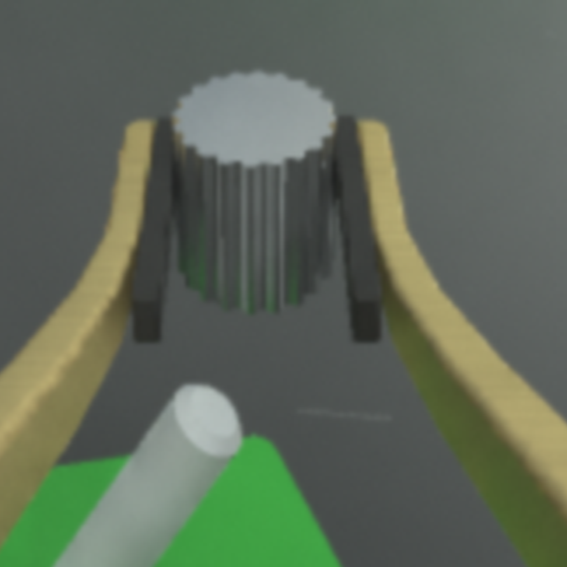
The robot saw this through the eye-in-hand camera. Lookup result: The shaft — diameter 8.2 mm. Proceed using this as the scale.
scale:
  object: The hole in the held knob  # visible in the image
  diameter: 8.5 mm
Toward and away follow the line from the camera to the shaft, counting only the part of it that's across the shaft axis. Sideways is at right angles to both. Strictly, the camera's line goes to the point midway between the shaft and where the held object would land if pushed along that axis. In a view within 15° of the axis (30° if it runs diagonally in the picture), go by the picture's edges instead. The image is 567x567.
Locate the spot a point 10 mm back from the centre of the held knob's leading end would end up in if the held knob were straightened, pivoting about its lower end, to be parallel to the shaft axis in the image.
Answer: (306,183)
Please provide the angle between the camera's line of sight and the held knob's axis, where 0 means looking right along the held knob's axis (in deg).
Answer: 51 deg
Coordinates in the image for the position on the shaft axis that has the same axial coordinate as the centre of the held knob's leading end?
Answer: (285,312)
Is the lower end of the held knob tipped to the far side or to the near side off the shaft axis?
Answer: Far side
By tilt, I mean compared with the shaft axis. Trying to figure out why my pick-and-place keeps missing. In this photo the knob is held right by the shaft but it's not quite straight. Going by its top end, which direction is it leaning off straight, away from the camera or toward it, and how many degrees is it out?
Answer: Toward the camera, 17°
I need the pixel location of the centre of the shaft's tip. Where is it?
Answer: (214,410)
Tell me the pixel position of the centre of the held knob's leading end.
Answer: (255,255)
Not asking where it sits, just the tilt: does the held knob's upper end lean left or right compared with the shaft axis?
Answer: Left
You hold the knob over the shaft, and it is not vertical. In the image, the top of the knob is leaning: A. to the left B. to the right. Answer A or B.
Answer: A
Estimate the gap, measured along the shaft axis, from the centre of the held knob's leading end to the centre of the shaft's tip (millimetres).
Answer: 13.6 mm
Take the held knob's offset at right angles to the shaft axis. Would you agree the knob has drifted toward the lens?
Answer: No
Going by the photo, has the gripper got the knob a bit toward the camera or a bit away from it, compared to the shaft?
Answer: A bit away from the camera, 4.3 mm.
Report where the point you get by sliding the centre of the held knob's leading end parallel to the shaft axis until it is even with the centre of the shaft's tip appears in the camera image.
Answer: (188,350)
